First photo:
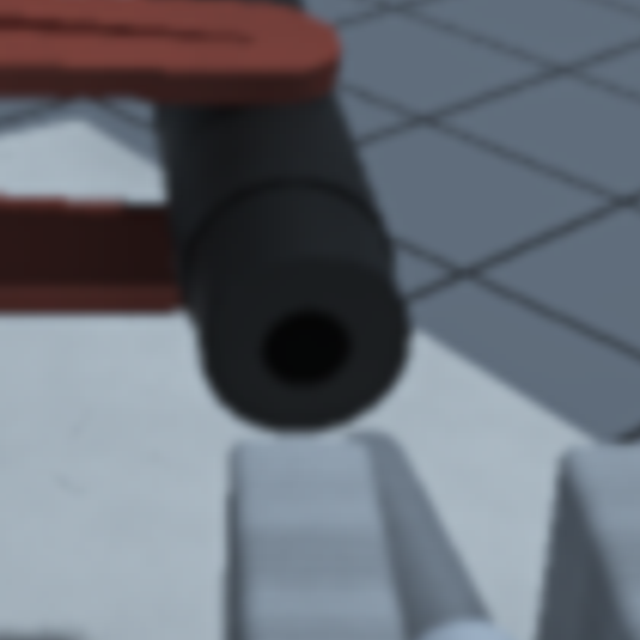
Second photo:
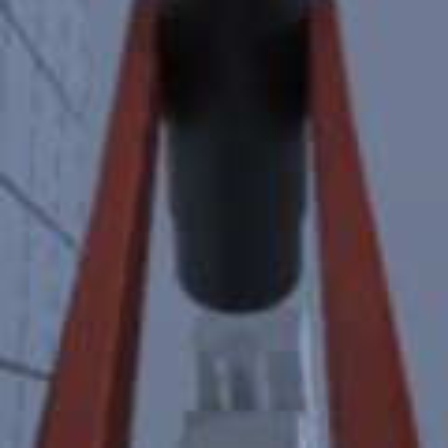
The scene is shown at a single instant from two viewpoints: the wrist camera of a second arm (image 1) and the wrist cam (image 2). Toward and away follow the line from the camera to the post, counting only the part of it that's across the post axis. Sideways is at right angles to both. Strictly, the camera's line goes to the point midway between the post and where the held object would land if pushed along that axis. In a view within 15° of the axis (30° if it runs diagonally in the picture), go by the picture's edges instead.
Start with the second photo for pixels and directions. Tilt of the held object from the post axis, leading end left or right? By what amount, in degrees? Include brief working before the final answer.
Leading end at (238, 268)
30 mm back along its center line: (235, 82)
If it were straight, that would be at (216, 94)
The difference has a component of 20.5 px right
At about 8.1 px/mm, that's 20.5 / 8.1 = 2.5 mm
Its rear end leans asin(2.5 / 30) = 5° that way, so its leading end points left
So: 5° left

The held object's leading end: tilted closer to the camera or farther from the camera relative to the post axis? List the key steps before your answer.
If it were straight, the held object would be seen about 43° from end-on
It's seen about 47° from end-on
Its rear end leans 47 - 43 = 4° farther from the camera, so its leading end points closer to the camera
So: closer

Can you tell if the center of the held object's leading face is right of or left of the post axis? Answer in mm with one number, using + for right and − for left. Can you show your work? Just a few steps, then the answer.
Leading end at (238, 268), post at (239, 348)
Gap along the axis ≈ 16.2 mm
Pushed straight on, it lands at (249, 351)
Its miss has a component of 9.5 px right
Scale that way ≈ 7.13 px/mm
Offset = 9.5 / 7.13 = 1.3 mm
So: 1.3
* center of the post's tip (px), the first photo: (362, 471)
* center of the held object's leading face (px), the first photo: (306, 348)
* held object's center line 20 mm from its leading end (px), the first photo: (275, 228)
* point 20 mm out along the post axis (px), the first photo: (301, 342)
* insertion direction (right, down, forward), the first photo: [0.15, 0.46, -0.88]
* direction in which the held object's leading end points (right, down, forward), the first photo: [0.08, 0.52, -0.85]
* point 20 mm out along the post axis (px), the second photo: (225, 245)
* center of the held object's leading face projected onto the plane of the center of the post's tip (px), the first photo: (356, 454)
